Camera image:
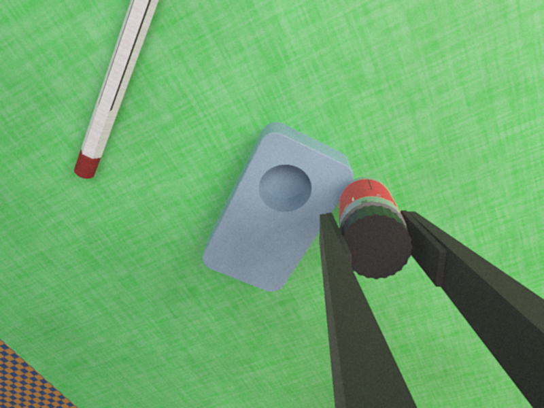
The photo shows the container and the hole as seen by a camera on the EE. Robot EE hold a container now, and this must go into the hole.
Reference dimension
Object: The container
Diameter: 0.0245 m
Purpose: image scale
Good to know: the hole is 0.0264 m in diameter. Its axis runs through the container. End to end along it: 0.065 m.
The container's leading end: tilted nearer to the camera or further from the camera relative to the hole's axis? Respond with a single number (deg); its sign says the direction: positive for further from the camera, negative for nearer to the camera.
+15.7
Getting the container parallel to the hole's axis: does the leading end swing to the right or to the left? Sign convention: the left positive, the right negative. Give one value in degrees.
+4.6
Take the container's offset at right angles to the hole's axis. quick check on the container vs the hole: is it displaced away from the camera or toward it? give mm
away from the camera, 13.6 mm
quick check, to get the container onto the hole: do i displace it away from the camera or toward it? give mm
toward the camera, 13.6 mm
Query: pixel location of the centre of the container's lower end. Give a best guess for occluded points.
(364, 200)
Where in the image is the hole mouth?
(285, 188)
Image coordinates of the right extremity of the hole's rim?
(311, 183)
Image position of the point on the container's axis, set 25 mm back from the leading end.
(367, 214)
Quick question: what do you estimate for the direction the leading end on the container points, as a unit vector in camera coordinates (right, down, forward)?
[0.16, -0.25, 0.95]
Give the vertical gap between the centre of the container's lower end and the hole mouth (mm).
3.0
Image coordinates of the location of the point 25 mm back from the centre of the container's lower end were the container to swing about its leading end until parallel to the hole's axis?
(374, 227)
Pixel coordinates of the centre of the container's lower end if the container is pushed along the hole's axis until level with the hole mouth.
(363, 197)
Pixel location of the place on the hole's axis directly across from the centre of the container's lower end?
(285, 191)
